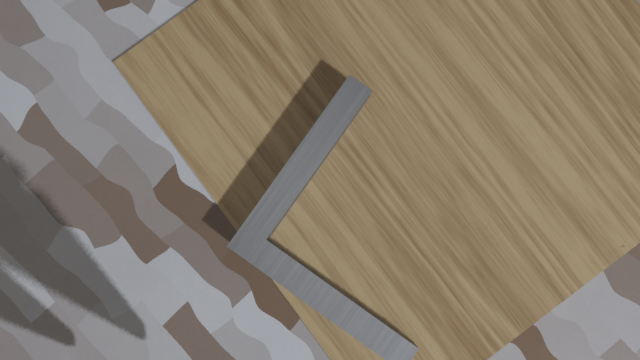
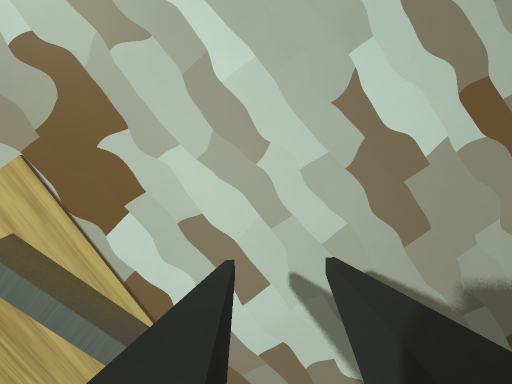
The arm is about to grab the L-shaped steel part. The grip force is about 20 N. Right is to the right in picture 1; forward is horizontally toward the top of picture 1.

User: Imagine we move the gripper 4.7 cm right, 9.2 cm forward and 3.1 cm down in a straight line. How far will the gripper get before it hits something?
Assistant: About 7.2 cm
